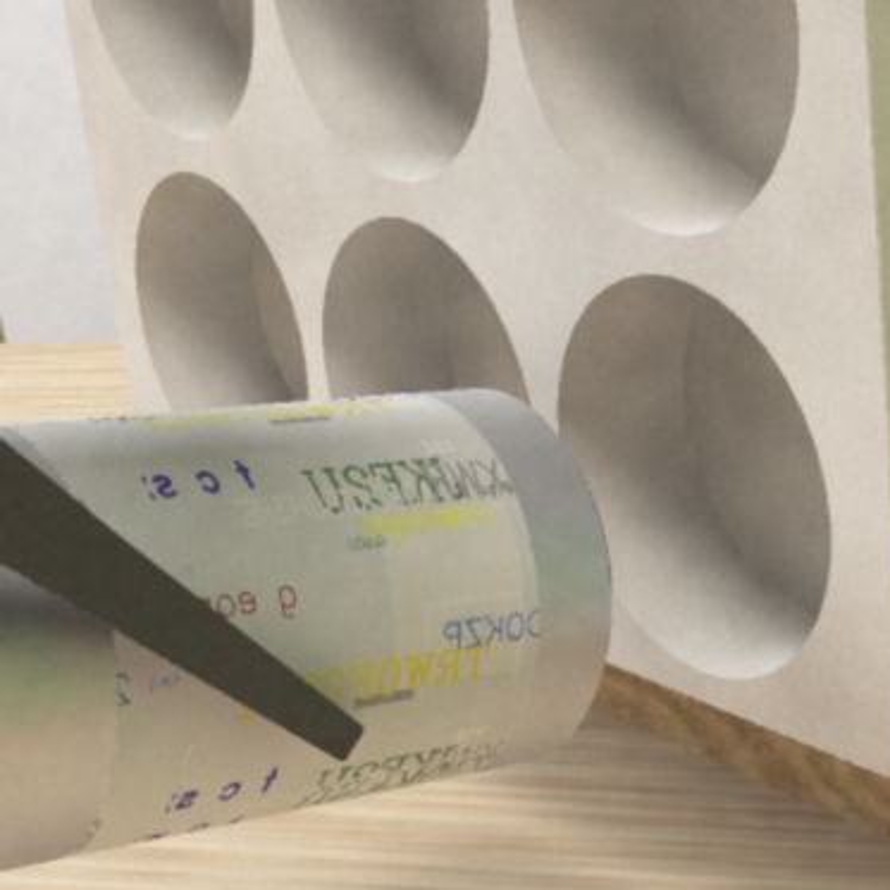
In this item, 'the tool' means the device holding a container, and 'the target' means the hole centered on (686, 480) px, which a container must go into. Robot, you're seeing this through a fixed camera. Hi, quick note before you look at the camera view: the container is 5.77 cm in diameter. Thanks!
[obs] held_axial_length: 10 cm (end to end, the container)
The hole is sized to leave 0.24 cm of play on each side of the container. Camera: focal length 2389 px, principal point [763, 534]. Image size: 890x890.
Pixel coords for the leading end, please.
[502, 575]
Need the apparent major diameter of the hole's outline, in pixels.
419 px
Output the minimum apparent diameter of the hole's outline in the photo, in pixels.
249 px
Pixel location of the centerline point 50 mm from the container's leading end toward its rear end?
[212, 616]
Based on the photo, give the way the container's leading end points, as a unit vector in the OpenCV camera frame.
[0.73, -0.10, 0.67]
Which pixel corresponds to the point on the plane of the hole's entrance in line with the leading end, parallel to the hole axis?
[595, 541]
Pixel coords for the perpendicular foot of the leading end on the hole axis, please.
[590, 514]
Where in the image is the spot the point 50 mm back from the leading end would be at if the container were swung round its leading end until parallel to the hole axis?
[215, 679]
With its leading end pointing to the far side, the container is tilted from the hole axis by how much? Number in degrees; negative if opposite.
5
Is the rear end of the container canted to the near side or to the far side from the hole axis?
Near side
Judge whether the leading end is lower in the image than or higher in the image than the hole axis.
Lower
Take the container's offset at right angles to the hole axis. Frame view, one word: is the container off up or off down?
down
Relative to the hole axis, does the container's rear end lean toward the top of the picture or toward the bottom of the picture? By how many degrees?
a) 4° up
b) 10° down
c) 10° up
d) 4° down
c
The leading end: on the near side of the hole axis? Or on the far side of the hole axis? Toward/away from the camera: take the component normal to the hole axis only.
Far side
